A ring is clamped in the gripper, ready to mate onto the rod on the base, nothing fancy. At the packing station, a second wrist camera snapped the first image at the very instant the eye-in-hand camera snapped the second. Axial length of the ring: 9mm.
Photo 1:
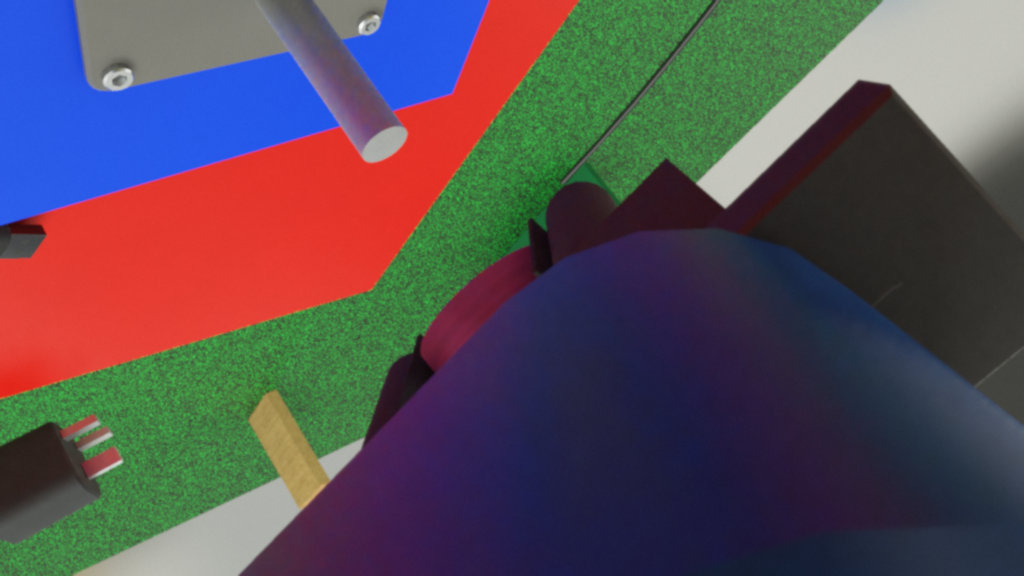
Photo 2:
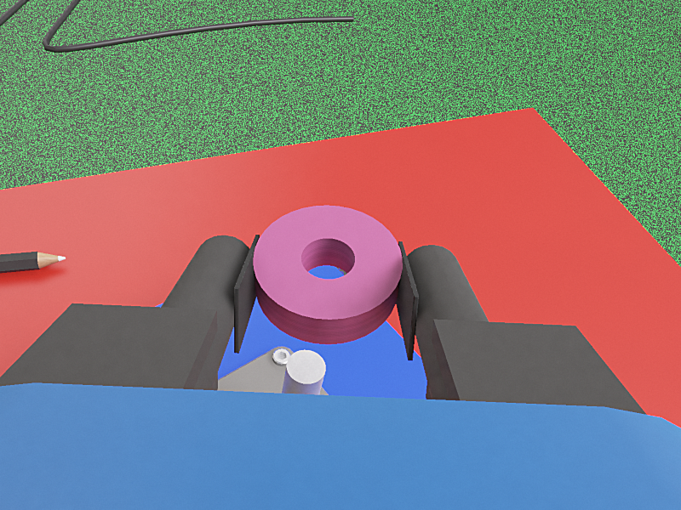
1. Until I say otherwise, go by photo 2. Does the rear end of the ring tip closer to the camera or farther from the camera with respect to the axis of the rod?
Closer
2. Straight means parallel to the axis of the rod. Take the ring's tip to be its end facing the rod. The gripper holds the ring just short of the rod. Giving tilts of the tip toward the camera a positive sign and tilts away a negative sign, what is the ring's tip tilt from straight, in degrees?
-2°
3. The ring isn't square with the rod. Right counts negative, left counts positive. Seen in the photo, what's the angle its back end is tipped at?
6°
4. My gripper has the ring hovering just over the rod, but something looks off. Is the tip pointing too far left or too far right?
Too far right.
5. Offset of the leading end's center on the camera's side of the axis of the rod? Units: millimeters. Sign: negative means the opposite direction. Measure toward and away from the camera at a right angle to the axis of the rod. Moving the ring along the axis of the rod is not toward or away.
4.2
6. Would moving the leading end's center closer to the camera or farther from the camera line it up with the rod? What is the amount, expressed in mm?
4.2 mm farther
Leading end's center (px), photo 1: (486, 302)
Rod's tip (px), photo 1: (385, 144)
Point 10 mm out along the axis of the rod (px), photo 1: (410, 181)
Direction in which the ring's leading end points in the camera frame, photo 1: [-0.64, -0.72, 0.29]
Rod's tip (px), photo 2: (306, 366)
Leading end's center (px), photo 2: (326, 285)
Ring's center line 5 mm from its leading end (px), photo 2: (327, 271)
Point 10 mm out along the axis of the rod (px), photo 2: (310, 346)
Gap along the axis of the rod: 40.9 mm
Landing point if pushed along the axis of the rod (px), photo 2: (305, 380)
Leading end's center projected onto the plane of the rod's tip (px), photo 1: (373, 140)
